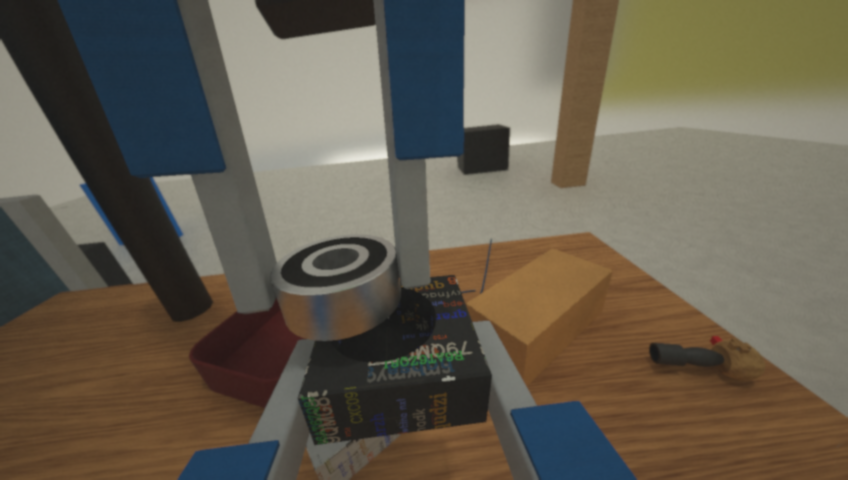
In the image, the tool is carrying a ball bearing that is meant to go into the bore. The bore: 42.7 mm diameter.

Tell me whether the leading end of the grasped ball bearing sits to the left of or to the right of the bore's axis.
Left
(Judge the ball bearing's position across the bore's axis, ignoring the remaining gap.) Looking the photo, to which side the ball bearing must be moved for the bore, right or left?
Right
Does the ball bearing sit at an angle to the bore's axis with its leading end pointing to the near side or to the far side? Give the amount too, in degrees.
Near side, 2.8°
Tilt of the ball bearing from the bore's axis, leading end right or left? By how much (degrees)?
Right, 1.6°
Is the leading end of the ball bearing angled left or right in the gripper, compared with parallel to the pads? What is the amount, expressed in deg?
Right, 2.1°
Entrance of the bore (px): (383, 317)
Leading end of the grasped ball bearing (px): (345, 299)
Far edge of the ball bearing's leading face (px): (343, 271)
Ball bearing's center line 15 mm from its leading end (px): (337, 264)
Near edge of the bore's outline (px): (393, 360)
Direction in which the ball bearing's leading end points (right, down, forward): [0.07, 0.91, 0.42]
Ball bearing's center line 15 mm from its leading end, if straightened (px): (338, 265)
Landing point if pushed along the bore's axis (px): (349, 322)
